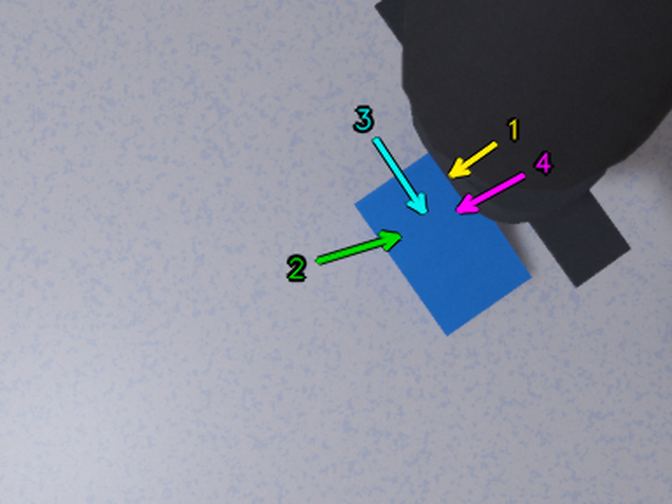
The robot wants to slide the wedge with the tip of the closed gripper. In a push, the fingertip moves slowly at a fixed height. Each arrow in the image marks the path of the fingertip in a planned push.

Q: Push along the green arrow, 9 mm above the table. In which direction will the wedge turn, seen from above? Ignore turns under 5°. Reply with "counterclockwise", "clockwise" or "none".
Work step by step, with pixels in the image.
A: The push goes from [319, 260] to [397, 236].
In the image, it goes mostly right.
The center of mass is at [432, 225].
The push's line passes through the center of mass.
Pushing right, through the center of mass, slides it with almost no turn.
Answer: none
